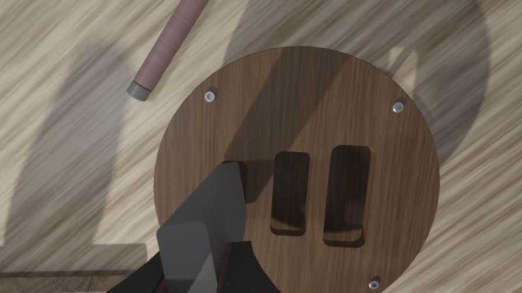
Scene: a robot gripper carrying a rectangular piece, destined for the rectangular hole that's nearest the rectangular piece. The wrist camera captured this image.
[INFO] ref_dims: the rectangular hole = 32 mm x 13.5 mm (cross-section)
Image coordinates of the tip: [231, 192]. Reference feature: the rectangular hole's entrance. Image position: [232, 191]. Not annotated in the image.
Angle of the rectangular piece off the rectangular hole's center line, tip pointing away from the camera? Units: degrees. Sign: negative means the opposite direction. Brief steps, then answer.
If it were straight, the rectangular piece would be seen about 20° from end-on
It's seen about 18° from end-on
Its tail end leans 20 - 18 = 2° toward the camera, so its tip points away from the camera
Answer: 2
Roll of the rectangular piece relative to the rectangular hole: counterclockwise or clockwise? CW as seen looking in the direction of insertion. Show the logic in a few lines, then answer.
Across its tip, its midline runs from [221, 193] to [242, 190]
Matched to the rectangular hole, that would run from [220, 191] to [243, 192]
So it's rolled about 12° counterclockwise
Answer: counterclockwise
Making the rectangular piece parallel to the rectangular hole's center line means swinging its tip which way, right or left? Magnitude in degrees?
left, 1°
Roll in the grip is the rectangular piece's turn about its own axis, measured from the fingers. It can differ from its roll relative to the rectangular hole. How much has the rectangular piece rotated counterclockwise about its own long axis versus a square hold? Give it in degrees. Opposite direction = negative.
4
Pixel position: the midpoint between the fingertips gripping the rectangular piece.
[209, 257]
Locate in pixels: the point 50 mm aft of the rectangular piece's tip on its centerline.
[212, 239]
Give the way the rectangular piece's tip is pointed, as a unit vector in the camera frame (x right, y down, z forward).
[0.01, -0.11, 0.99]
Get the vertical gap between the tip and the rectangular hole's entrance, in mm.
3.7 mm
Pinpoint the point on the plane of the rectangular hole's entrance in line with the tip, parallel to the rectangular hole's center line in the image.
[232, 189]
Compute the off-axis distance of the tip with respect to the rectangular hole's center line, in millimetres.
1.1 mm
